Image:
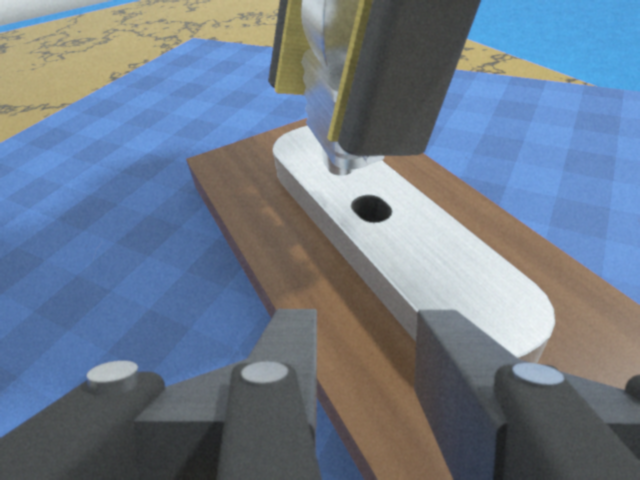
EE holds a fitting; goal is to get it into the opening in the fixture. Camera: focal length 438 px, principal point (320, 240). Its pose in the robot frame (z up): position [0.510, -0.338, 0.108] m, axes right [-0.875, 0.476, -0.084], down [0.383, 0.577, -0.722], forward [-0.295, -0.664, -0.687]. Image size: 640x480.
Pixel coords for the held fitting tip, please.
(339, 164)
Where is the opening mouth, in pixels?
(371, 208)
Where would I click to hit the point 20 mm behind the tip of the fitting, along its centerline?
(338, 98)
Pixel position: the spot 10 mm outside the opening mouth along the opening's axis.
(371, 180)
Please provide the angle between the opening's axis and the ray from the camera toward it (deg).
50 degrees
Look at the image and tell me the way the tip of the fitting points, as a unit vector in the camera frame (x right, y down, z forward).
[0.05, 0.70, 0.71]
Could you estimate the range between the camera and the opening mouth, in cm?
12.8 cm
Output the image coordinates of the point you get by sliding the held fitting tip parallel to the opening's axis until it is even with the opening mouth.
(341, 195)
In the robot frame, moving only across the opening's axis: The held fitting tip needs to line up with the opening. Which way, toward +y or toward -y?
+y
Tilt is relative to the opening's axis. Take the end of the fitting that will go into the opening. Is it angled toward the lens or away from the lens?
Away from the lens
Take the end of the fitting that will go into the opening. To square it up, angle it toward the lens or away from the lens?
Toward the lens
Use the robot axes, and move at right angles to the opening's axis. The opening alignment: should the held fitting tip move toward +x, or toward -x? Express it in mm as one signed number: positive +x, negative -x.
-4.1
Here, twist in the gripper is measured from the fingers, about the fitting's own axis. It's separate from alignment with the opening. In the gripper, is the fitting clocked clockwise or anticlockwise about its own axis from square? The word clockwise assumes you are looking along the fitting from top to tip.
Clockwise
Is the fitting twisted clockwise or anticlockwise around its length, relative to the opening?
Clockwise
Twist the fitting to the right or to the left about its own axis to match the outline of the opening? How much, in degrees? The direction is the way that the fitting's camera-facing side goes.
Right, 8 degrees
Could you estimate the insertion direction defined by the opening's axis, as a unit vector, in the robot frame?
[0.00, 0.00, -1.00]
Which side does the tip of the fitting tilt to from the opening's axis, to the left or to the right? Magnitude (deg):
Left, 2 degrees
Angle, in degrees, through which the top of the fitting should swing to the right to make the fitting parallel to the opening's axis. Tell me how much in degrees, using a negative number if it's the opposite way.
-2
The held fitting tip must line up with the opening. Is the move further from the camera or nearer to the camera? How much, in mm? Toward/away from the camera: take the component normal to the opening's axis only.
Nearer, 6.6 mm
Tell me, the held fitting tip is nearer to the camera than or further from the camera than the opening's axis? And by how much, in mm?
Further, 6.6 mm
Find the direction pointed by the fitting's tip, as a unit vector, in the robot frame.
[0.02, -0.05, -1.00]
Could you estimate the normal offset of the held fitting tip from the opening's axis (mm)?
10.9 mm
